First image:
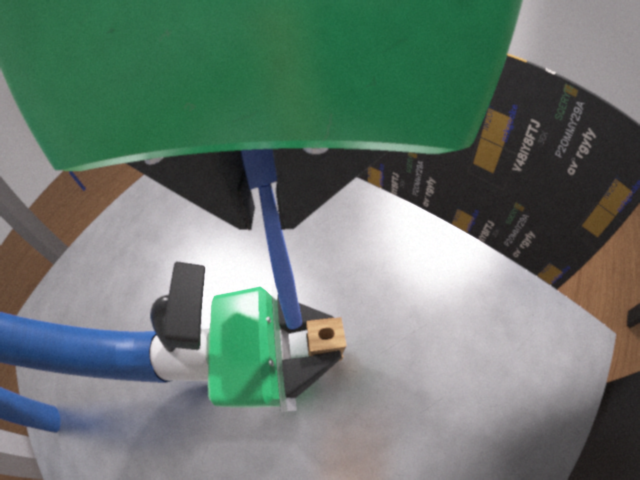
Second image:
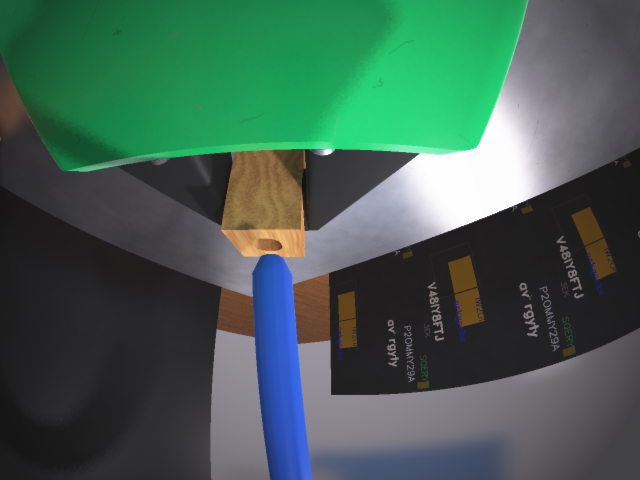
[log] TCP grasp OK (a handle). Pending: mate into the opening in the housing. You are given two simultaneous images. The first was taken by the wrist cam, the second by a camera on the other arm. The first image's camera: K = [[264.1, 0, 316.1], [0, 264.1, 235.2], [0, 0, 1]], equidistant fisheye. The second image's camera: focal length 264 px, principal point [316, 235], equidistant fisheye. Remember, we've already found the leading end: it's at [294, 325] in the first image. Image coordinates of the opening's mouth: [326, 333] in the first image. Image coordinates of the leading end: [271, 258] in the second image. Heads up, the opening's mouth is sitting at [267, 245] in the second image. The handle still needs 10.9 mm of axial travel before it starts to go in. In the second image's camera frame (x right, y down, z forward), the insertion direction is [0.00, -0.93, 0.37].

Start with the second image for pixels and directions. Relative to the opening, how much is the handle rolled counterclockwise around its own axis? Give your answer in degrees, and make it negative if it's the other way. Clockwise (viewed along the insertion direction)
18

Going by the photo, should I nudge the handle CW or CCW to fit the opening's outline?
Nudge it 18° CW.

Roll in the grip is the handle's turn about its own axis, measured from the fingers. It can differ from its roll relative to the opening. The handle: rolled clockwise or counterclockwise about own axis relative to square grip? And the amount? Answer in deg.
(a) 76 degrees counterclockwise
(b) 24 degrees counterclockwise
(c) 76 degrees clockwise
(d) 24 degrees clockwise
b

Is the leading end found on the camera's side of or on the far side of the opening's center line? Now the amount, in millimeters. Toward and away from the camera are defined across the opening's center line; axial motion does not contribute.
22.4 mm to the camera's side

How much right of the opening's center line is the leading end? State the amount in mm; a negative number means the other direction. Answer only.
1.4

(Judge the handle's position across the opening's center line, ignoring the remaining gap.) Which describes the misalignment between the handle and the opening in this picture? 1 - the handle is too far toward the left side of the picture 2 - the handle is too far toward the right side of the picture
2

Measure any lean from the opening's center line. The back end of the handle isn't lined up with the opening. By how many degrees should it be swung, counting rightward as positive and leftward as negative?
-5°

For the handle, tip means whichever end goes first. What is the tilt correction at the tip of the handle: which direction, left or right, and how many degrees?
Right, 5°
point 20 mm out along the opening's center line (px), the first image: [327, 325]
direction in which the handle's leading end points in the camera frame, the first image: [0.03, 0.68, 0.73]
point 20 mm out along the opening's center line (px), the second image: [264, 306]
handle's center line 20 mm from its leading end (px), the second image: [276, 345]
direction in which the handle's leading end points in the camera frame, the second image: [-0.09, -0.92, 0.39]
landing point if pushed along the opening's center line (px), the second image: [274, 215]
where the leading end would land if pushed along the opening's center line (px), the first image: [295, 329]

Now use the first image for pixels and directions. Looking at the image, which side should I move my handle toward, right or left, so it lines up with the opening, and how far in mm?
Right, 22.2 mm

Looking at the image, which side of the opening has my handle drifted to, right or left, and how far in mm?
Left, 22.2 mm
